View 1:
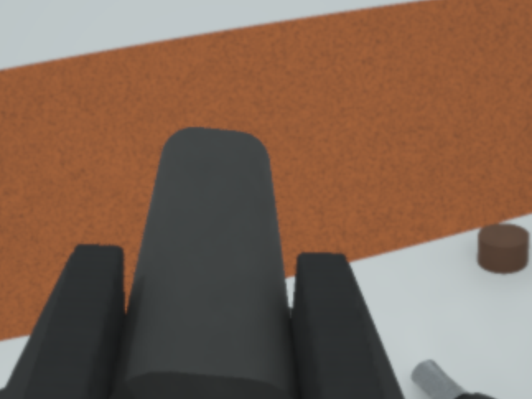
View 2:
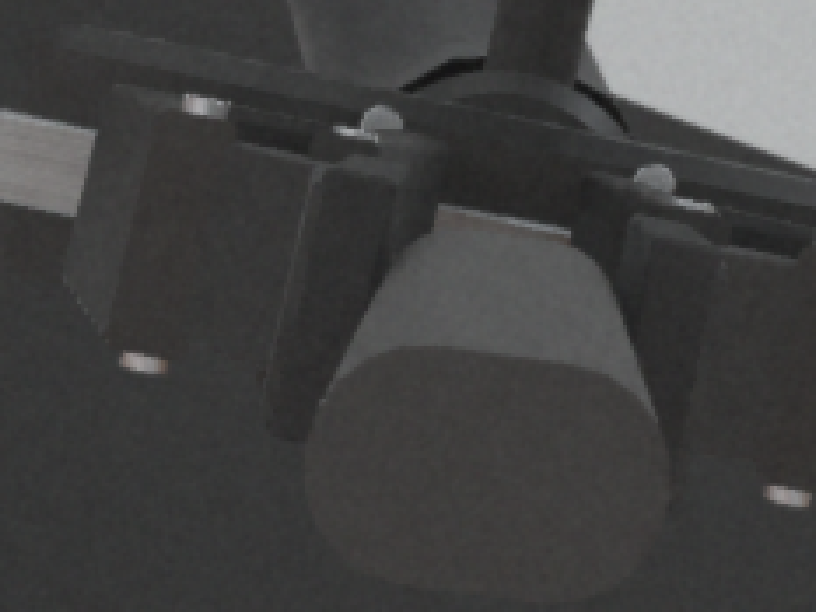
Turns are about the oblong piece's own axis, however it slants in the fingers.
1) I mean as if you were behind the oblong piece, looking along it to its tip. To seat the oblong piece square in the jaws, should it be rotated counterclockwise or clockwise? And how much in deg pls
counterclockwise, 4°
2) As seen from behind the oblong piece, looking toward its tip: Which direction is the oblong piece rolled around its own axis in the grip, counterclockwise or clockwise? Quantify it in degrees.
clockwise, 4°
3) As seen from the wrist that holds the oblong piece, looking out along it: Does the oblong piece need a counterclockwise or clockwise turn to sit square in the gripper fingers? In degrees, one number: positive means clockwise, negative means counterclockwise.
-4
